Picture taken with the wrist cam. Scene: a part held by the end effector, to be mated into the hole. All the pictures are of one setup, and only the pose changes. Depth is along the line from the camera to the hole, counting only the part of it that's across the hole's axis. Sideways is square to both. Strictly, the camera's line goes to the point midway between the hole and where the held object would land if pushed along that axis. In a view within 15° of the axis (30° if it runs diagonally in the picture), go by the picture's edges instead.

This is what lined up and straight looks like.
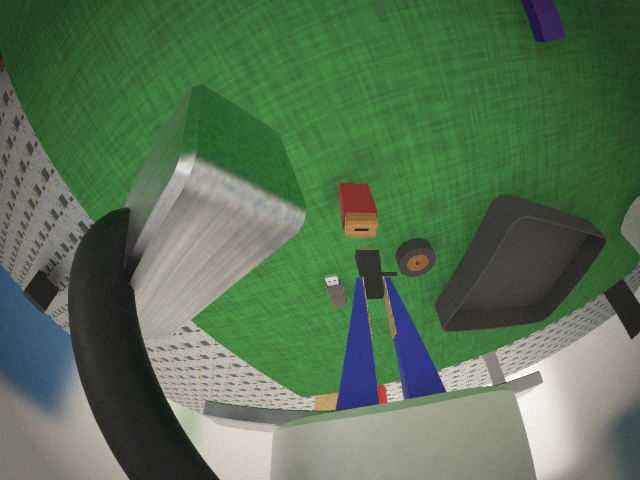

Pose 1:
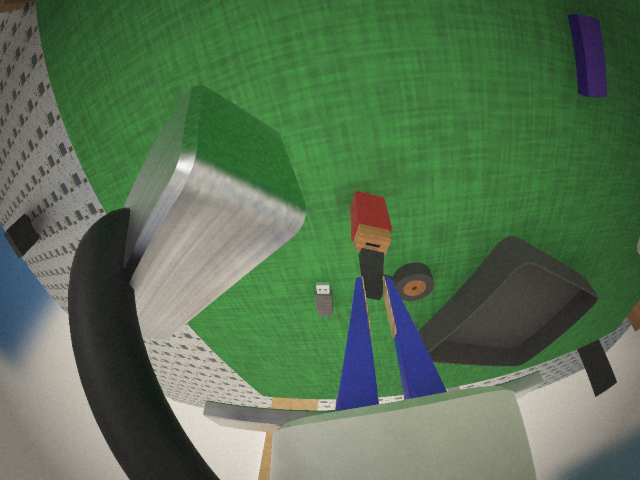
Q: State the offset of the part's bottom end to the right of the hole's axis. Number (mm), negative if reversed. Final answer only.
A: -1

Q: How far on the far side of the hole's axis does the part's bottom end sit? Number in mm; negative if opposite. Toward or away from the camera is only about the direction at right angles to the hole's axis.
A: -1

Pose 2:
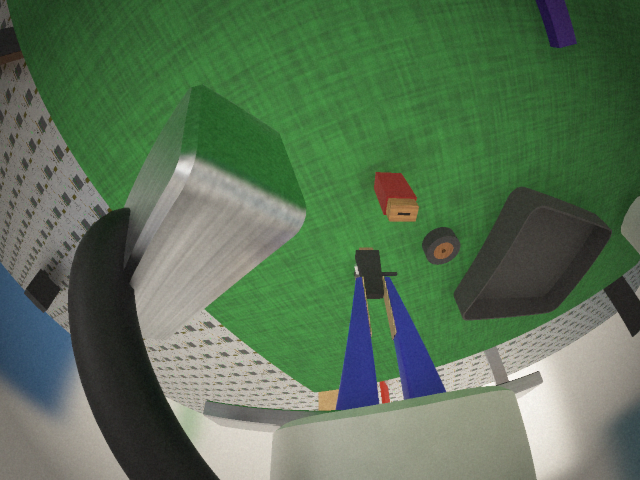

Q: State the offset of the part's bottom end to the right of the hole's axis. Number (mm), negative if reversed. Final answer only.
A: -29

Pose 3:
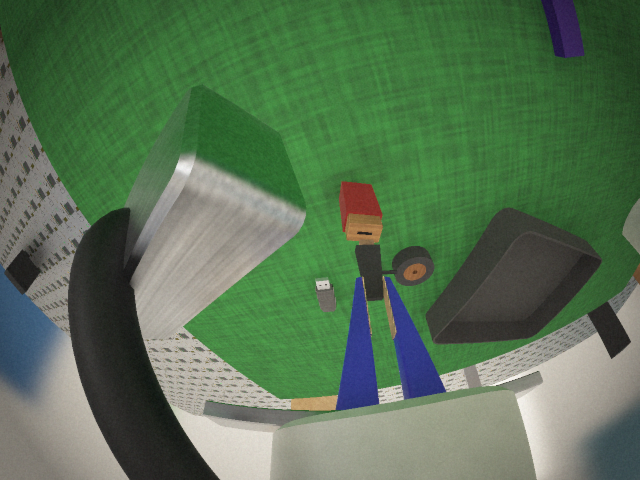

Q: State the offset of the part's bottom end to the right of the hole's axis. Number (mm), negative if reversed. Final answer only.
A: 0

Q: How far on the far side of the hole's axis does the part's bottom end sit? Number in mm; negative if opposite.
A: 0

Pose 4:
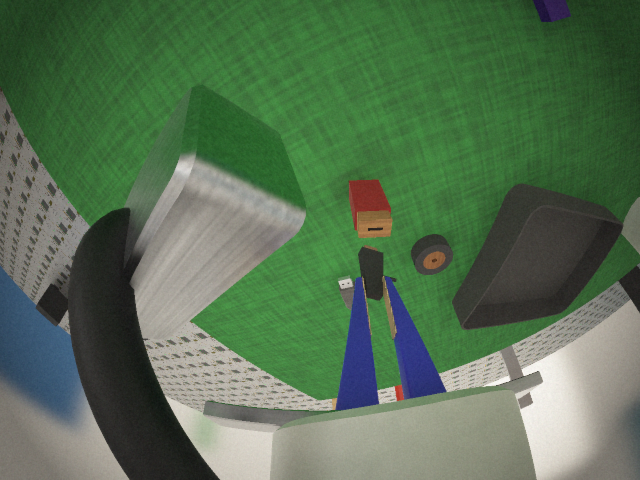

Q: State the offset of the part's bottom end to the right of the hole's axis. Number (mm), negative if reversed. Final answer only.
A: -5

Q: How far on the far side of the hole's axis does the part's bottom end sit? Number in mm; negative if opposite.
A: 5

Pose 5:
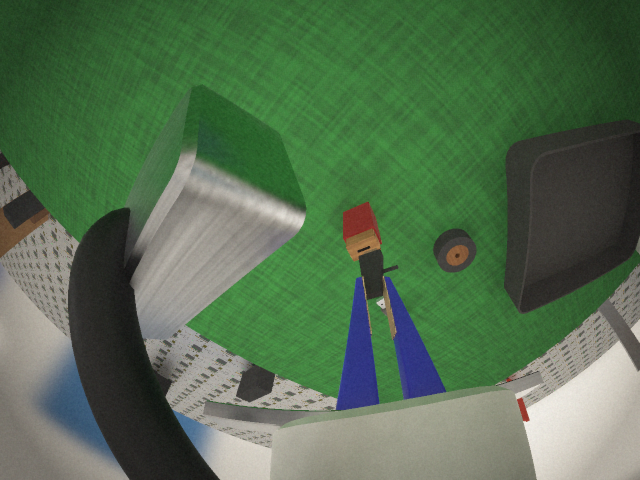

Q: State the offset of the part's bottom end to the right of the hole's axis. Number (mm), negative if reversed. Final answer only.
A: 4

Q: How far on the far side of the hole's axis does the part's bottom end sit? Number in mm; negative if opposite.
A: -6

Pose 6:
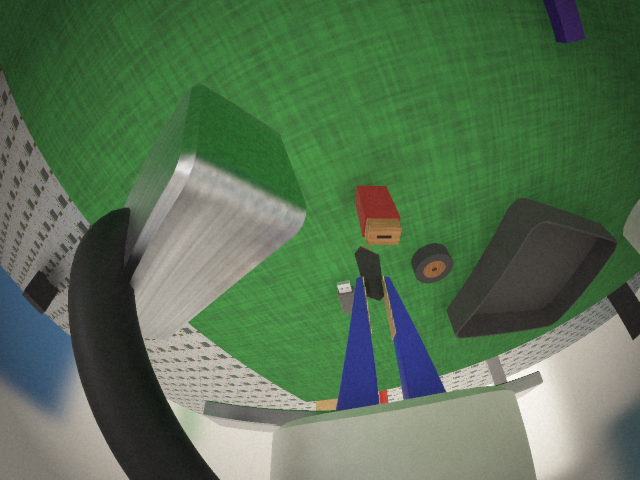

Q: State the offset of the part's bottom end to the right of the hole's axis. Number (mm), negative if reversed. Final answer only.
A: -12

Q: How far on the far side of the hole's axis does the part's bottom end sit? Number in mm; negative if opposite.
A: 1

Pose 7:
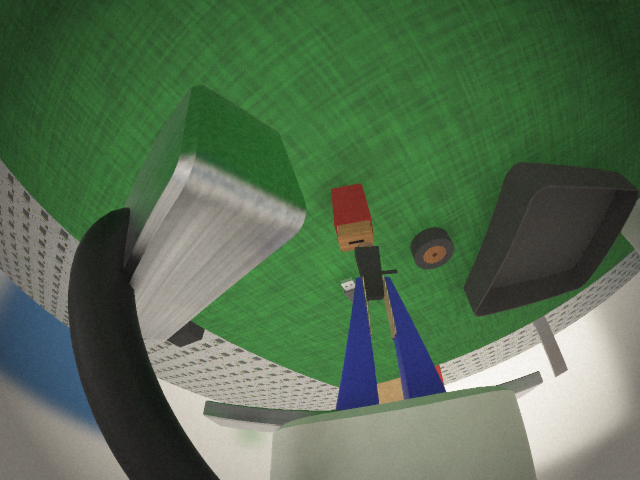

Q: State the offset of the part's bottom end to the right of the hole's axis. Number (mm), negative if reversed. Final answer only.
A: 5
